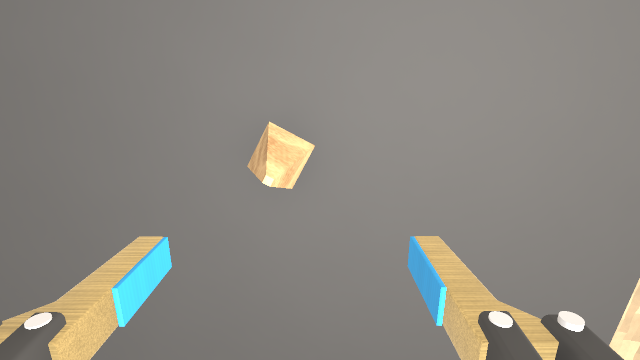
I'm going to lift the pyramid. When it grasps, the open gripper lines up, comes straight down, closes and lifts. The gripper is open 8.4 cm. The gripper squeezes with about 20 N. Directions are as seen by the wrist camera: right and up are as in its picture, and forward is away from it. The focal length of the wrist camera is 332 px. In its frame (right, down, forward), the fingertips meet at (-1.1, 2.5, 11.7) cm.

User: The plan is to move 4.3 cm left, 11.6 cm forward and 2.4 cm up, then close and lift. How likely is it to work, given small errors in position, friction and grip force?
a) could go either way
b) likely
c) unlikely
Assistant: a

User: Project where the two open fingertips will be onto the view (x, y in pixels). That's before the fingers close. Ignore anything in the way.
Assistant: (183, 181) and (303, 181)

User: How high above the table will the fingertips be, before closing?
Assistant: 5.6 cm
